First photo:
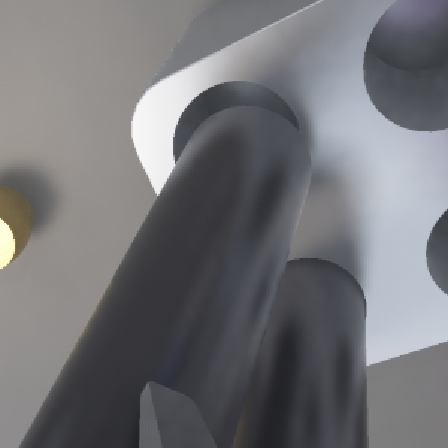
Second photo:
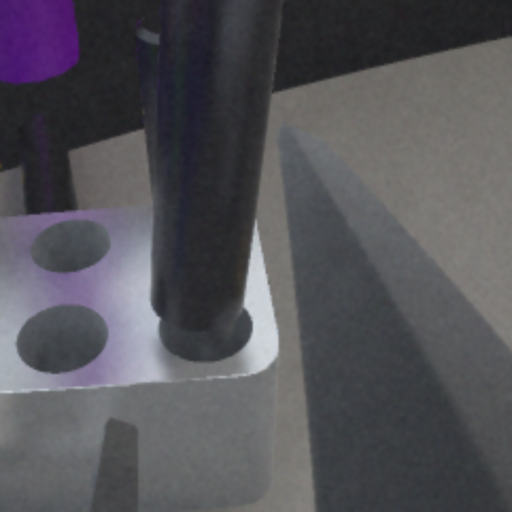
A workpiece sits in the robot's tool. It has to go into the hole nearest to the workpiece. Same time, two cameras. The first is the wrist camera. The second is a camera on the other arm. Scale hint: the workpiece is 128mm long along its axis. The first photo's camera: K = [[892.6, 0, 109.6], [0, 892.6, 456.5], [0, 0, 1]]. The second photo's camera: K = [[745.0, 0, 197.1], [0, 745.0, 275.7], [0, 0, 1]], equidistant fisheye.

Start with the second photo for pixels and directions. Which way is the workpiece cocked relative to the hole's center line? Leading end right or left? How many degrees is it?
7° left
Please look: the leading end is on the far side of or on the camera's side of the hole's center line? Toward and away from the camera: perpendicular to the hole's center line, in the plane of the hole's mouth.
Far side
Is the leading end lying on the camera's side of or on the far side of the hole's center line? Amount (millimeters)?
3 mm to the far side
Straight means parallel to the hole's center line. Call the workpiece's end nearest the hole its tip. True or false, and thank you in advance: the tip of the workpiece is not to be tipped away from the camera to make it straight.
False
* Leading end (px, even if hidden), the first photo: (247, 166)
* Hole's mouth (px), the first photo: (236, 148)
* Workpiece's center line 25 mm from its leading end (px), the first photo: (224, 220)
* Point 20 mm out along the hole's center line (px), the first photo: (226, 180)
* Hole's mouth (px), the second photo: (205, 326)
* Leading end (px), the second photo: (196, 304)
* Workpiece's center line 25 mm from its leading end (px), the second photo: (202, 235)
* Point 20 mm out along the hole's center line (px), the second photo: (202, 277)
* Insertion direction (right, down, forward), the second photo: [0.05, 0.74, 0.68]
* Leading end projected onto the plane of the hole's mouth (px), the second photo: (197, 320)
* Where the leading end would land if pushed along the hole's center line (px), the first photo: (250, 156)
